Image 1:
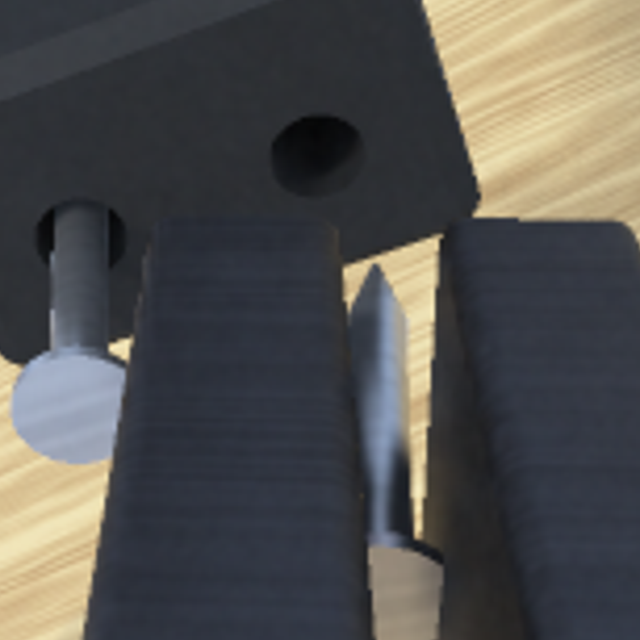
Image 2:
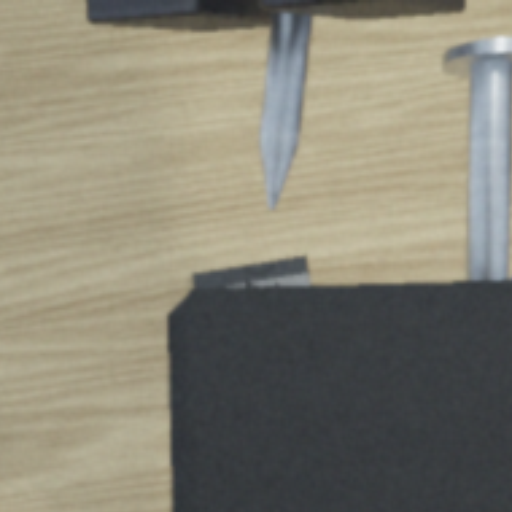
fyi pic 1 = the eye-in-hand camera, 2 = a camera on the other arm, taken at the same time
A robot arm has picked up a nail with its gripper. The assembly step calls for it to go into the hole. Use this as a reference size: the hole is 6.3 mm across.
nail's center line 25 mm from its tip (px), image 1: [379, 551]
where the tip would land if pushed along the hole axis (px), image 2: [272, 303]
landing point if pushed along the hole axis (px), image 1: [361, 199]
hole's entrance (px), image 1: [317, 157]
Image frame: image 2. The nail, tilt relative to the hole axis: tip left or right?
left
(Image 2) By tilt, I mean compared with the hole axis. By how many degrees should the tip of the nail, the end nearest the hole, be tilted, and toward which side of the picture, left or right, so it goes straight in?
6.8° to the right
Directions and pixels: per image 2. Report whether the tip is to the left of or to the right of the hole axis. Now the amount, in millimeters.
left, 1.4 mm
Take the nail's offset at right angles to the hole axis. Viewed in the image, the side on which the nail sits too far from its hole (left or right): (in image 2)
Left
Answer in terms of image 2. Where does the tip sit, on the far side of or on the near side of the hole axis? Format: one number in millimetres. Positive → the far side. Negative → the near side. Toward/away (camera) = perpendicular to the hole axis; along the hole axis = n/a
4.3
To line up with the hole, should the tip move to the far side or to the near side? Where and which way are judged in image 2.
near side
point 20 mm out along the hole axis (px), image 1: [348, 334]
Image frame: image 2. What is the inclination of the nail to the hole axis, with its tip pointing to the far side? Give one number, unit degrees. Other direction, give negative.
-1.3
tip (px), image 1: [375, 266]
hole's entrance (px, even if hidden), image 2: [289, 298]
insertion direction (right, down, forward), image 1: [0.02, -0.59, 0.81]
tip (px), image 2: [271, 209]
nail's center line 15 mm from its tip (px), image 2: [291, 28]
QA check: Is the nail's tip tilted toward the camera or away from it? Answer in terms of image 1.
The tip is tilted 2.7° toward the camera.
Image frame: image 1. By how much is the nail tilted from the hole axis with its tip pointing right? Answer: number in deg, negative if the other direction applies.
6.4
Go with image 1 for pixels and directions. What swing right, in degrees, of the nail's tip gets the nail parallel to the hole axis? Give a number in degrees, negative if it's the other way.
-6.4
